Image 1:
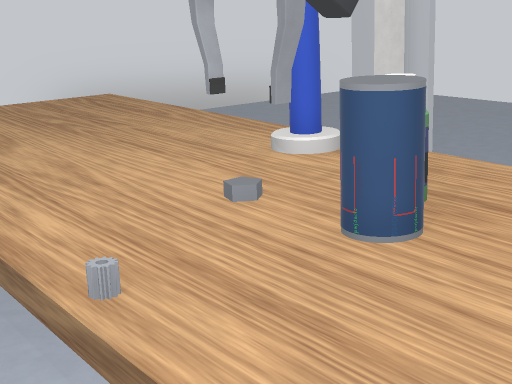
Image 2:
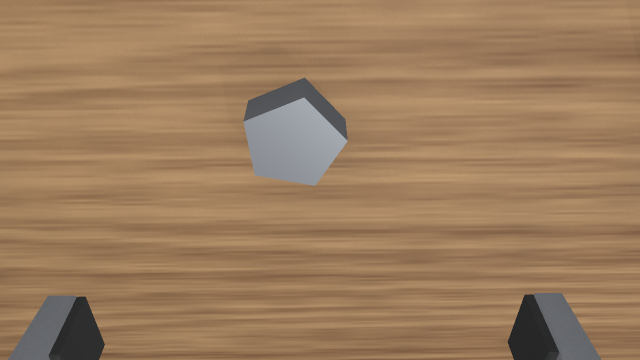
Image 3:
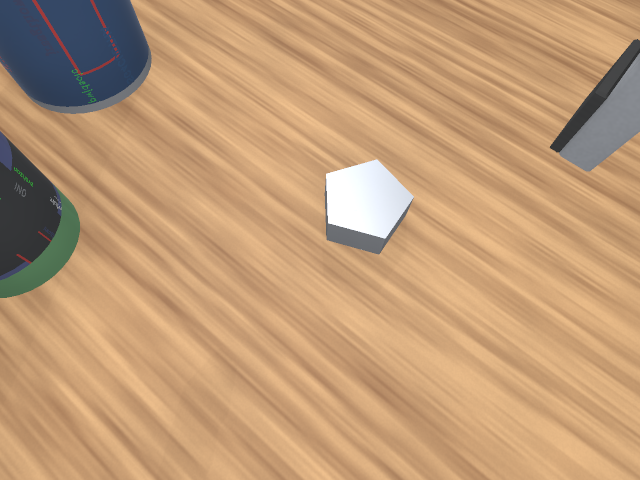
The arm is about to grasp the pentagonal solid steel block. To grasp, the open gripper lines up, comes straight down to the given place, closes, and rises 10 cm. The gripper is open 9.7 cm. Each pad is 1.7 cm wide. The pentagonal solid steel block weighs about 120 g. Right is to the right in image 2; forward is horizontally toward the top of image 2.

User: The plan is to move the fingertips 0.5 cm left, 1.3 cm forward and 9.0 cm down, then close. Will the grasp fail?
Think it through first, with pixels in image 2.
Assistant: Open fingertips: (160, 92) and (429, 92)
Their height above the table: 0.6 cm
Way in: clear.
The fingers overlap it by 1.0 cm from their tips.
Width at the pads: 3.0 cm
Once gripped, the pads press on it about 20° from head-on.
Weight: about 120 g
Center of mass: (293, 134), 1.3 cm horizontally from the middle of where it's gripped
The pads can hold that.
Answer: No
